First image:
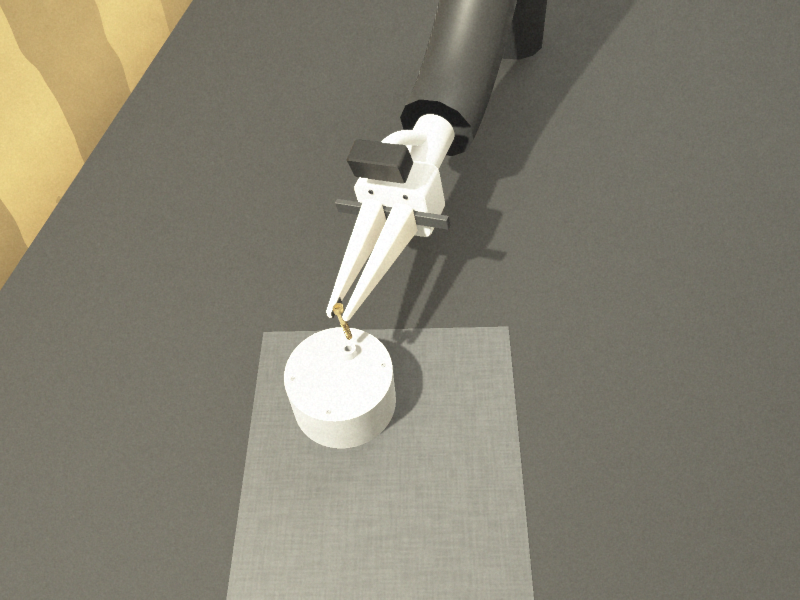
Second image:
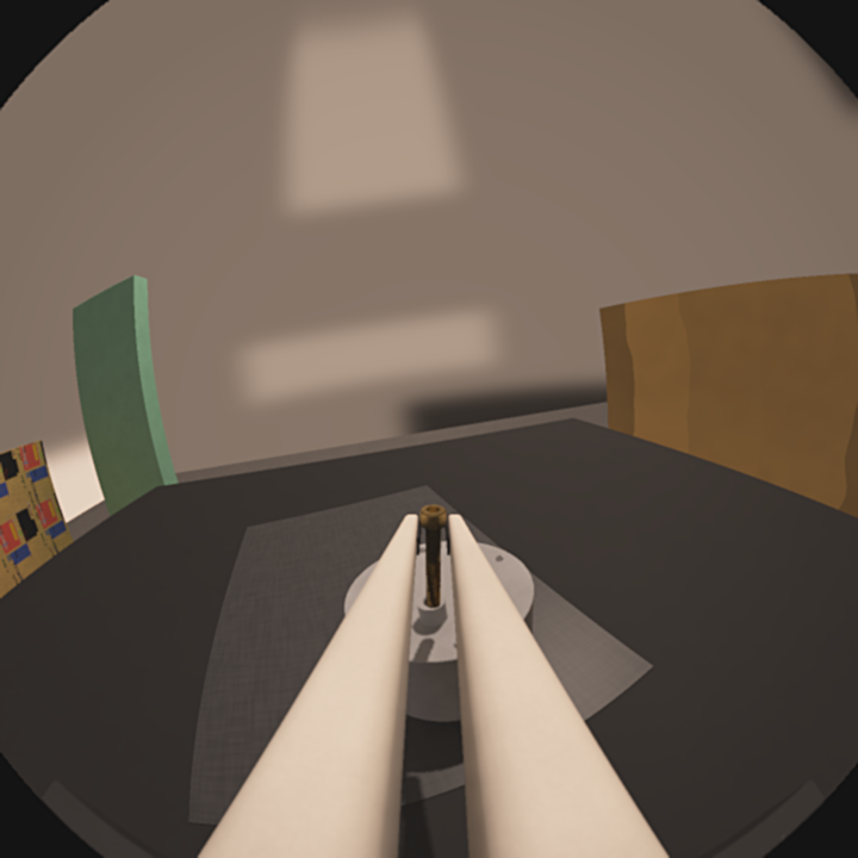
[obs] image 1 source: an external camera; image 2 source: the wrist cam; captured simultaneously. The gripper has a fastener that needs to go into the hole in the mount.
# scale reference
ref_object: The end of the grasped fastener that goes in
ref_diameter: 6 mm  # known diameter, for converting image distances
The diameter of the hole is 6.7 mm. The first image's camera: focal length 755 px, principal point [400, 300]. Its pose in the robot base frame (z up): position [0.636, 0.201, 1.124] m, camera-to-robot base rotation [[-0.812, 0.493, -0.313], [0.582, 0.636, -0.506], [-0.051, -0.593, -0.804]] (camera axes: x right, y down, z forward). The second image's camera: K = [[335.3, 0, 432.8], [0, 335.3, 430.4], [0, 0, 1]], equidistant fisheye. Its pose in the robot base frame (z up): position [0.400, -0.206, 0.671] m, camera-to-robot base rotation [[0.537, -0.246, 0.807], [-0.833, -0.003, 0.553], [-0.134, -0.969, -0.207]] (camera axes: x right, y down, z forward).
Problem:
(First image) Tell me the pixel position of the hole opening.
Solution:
[348, 348]

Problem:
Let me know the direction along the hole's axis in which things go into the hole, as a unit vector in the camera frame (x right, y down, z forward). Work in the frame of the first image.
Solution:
[0.05, 0.59, 0.80]

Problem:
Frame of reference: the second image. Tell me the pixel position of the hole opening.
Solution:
[430, 600]

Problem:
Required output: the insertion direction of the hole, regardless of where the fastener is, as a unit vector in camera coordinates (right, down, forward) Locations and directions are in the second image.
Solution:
[0.13, 0.97, 0.21]

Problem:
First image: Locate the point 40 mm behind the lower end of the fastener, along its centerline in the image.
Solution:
[338, 309]

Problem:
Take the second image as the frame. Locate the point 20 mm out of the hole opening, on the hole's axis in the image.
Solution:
[423, 564]

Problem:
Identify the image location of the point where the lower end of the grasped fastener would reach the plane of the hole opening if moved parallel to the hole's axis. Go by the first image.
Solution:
[350, 340]

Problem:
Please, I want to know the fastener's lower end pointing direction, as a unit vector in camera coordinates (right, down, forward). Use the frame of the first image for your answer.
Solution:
[0.18, 0.62, 0.77]

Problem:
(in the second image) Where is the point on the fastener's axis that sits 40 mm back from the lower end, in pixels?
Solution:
[433, 518]

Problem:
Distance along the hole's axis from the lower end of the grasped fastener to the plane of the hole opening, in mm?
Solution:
4.8 mm

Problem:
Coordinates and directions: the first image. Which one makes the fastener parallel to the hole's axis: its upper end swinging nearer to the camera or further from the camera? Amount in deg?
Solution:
Nearer, 4°

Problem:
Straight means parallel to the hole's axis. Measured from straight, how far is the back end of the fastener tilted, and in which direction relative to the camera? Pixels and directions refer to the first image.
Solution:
4°, away from the camera

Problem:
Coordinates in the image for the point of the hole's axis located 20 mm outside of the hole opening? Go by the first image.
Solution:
[345, 335]

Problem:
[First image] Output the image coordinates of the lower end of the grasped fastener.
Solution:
[349, 337]

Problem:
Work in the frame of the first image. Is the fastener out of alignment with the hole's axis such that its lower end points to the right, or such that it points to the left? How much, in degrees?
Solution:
Right, 7°

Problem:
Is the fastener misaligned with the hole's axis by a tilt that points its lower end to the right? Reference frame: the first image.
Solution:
Yes

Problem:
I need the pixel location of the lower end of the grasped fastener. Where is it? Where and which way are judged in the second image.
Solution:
[433, 604]

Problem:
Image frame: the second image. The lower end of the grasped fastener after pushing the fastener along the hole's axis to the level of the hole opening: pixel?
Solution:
[434, 612]

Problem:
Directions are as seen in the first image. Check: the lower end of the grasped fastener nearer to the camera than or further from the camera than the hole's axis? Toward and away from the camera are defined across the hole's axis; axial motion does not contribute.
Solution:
Further

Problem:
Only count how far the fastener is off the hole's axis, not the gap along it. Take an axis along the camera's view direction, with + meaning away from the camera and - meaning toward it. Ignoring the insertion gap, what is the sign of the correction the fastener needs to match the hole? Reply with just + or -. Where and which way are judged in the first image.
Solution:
-

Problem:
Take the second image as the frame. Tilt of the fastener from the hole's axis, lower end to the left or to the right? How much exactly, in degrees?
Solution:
Left, 8°

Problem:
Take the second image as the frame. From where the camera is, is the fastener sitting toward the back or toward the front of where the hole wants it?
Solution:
front

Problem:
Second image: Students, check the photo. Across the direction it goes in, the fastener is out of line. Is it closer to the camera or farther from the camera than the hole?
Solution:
Closer
